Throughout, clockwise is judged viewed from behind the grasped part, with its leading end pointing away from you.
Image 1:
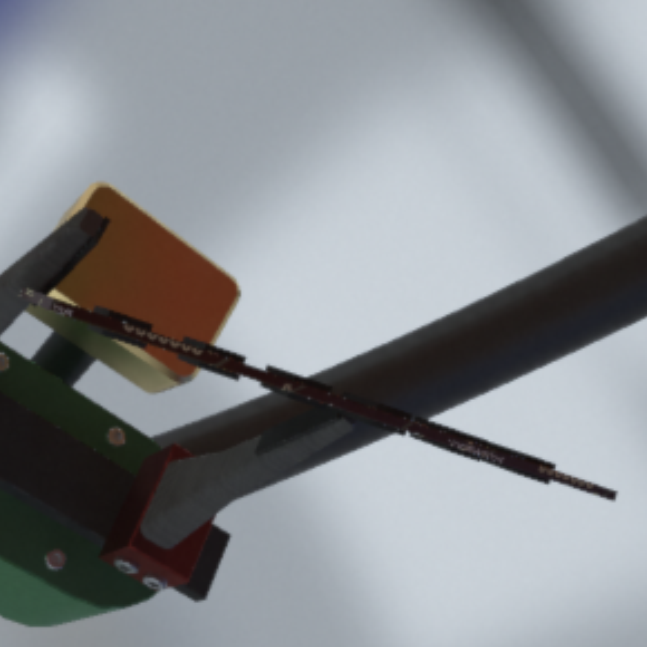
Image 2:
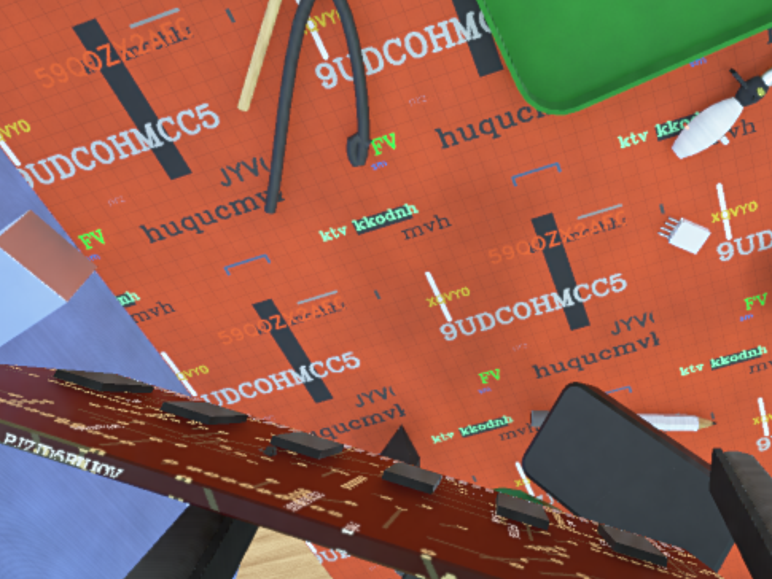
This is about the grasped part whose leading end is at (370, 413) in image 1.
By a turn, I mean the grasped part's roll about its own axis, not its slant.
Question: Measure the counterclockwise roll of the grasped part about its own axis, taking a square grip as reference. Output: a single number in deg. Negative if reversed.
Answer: -16
